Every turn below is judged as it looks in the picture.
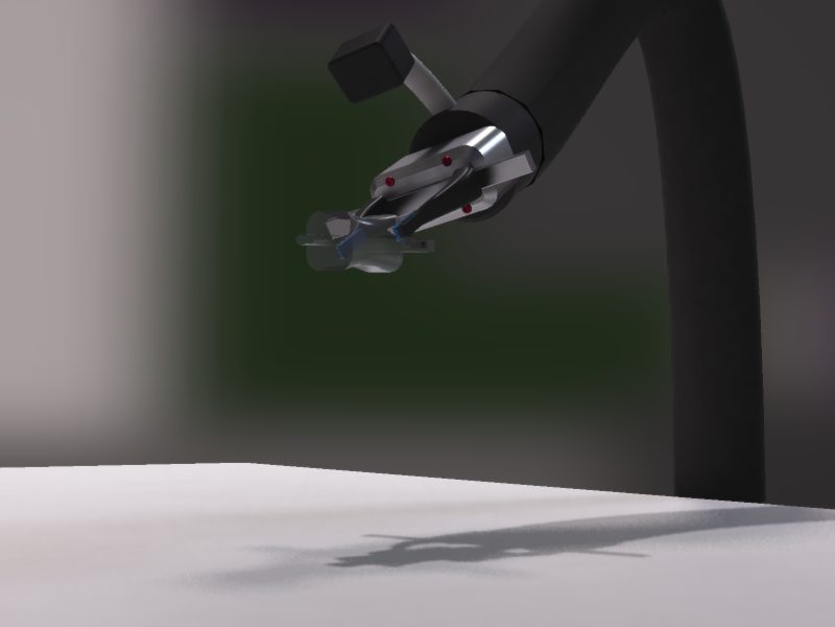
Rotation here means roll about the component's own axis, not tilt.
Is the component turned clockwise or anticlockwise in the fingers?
Clockwise

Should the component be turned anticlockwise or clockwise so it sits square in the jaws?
Anticlockwise
